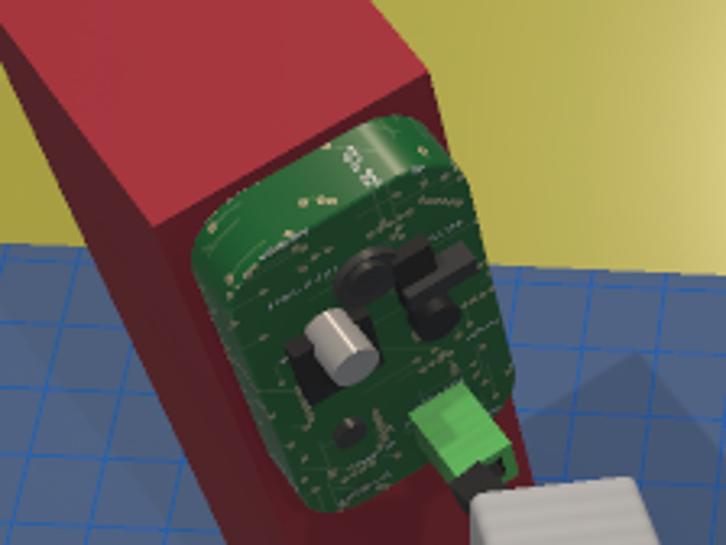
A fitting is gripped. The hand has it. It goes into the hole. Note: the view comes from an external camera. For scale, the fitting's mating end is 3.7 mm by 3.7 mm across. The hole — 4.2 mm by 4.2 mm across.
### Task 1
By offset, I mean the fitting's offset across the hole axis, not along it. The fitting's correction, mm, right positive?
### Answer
2.1 mm
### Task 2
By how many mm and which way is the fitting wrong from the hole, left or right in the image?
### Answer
2.1 mm left
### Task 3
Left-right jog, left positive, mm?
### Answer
-2.1 mm
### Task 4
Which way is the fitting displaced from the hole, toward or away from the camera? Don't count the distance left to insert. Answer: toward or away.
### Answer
toward
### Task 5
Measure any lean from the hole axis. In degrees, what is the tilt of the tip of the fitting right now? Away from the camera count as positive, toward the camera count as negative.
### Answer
+11.8°
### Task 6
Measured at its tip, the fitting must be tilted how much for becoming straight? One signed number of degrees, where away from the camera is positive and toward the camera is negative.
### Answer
-11.8°
